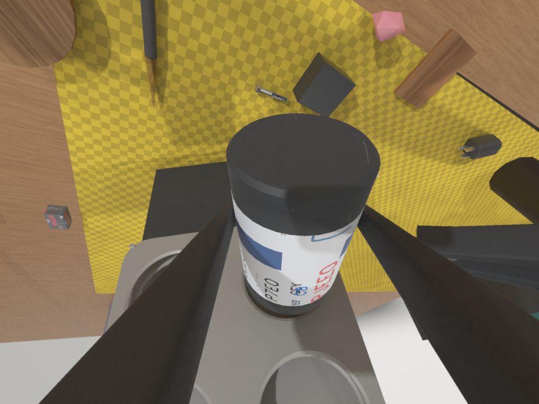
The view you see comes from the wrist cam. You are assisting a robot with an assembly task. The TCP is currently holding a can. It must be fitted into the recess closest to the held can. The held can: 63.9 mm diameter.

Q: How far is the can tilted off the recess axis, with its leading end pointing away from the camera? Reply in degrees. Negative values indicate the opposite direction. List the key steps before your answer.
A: If it were straight, the can would be seen about 22° from end-on
It's seen about 29° from end-on
Its rear end leans 29 - 22 = 7° further from the camera, so its leading end points nearer to the camera
=> -7

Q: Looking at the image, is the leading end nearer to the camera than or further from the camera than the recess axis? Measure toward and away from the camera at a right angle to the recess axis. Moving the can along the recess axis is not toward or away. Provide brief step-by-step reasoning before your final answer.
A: Leading end at x=288, y=270, recess at x=284, y=273
Gap along the axis ≈ 16.8 mm
Pushed straight in, it lands at x=287, y=278
Its miss has a component of 4.9 px nearer to the camera
Scale that way ≈ 1.23 px/mm
Offset = 4.9 / 1.23 = 4.0 mm
=> nearer
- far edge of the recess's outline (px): x=288, y=237
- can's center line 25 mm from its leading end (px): x=290, y=251
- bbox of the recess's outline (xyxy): [243, 237, 326, 318]
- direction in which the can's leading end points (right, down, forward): [0.00, 0.71, 0.70]
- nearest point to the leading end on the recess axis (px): x=285, y=264
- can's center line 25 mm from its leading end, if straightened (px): x=289, y=255
